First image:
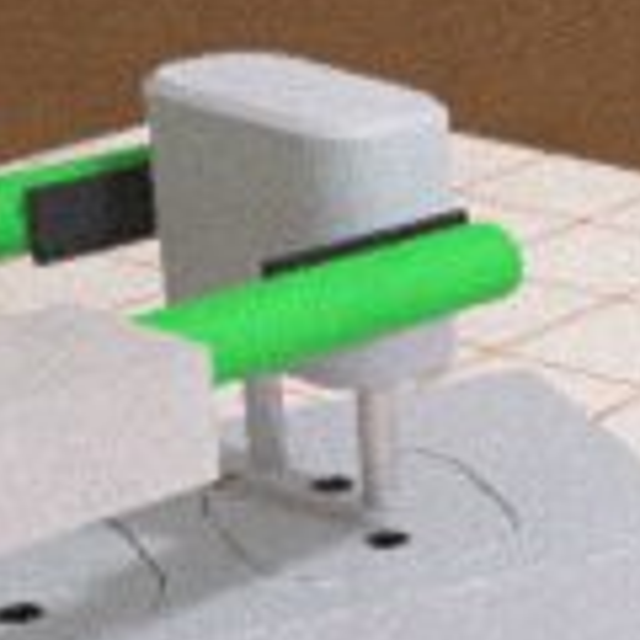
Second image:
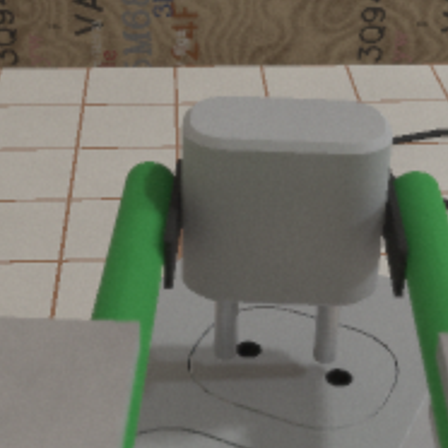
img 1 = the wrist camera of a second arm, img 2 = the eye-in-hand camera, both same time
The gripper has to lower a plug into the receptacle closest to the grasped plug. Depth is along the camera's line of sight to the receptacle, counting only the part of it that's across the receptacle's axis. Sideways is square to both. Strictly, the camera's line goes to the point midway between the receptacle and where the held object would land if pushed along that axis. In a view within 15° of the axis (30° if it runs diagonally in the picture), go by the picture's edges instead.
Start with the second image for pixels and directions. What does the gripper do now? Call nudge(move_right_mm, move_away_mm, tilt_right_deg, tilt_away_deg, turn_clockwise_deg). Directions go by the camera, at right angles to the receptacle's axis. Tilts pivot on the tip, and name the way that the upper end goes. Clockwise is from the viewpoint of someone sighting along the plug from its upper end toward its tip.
nudge(3.6, 1.8, -1, -2, 24)
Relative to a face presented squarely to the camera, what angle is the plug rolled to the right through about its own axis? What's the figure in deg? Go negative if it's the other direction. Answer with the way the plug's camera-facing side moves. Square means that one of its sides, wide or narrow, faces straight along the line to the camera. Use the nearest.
2
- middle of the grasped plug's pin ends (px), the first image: (324, 487)
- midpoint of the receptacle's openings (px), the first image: (359, 511)
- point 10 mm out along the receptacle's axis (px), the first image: (351, 436)
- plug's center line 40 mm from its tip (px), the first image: (302, 171)
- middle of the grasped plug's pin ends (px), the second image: (274, 356)
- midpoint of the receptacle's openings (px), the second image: (293, 363)
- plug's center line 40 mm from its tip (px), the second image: (284, 170)
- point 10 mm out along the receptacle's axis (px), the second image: (295, 321)
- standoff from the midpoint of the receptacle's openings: 2.8 mm
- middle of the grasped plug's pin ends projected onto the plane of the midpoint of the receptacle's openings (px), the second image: (274, 368)
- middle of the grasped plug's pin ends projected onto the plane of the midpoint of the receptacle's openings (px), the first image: (327, 508)
